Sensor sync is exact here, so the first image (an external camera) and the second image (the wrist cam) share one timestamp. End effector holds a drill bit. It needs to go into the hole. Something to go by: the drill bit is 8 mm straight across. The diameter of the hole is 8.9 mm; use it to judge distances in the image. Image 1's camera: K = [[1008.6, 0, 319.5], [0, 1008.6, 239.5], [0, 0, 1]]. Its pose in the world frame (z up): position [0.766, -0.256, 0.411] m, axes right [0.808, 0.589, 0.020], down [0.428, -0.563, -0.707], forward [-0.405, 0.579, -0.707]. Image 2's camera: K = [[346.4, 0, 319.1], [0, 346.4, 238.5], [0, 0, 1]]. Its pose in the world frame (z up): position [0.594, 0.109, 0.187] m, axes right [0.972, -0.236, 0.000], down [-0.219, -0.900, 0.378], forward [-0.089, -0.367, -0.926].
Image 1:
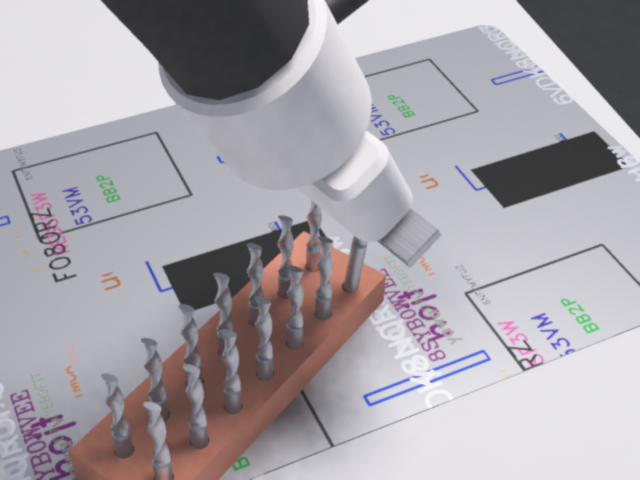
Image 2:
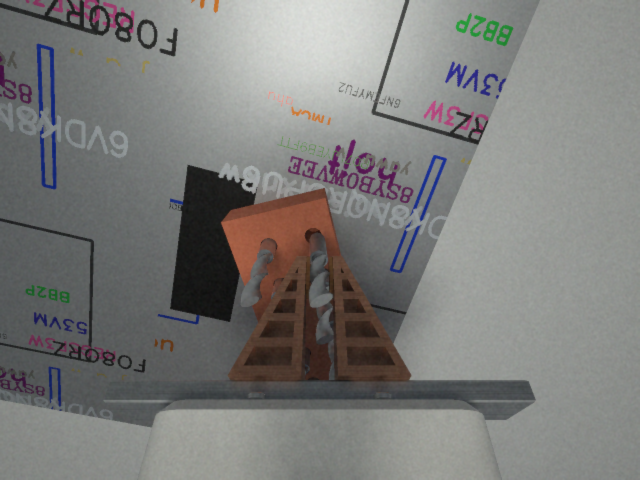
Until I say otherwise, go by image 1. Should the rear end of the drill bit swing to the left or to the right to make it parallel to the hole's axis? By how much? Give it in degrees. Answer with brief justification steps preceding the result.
Leading end at (350, 287)
30 mm back along its center line: (359, 245)
If it were straight, that would be at (353, 247)
The difference has a component of 6.0 px to the right
At about 2.0 px/mm, that's 6.0 / 2.0 = 3.0 mm
Its rear end leans asin(3.0 / 30) = 6° that way, so its leading end points to the left
Answer: Left, 6°

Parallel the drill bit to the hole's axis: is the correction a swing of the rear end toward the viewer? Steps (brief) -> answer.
If it were straight, the drill bit would be seen about 42° from end-on
It's seen about 46° from end-on
Its rear end leans 46 - 42 = 4° away from the viewer, so its leading end points toward the viewer
Answer: Yes
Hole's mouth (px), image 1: (349, 286)
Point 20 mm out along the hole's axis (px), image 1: (351, 259)
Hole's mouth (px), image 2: (313, 235)
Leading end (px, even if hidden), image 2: (317, 239)
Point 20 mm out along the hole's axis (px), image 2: (312, 251)
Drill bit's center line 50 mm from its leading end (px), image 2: (319, 275)
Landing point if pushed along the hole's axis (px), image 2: (317, 238)
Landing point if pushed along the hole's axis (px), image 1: (350, 289)
